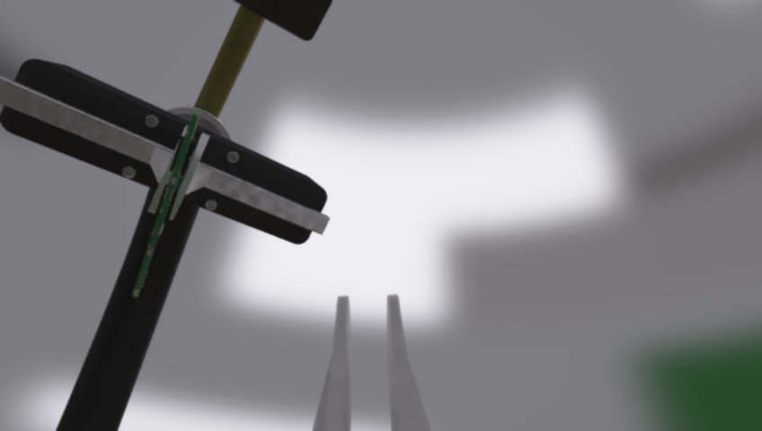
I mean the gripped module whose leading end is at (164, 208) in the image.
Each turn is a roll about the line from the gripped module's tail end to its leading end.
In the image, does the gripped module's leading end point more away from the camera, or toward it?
Toward
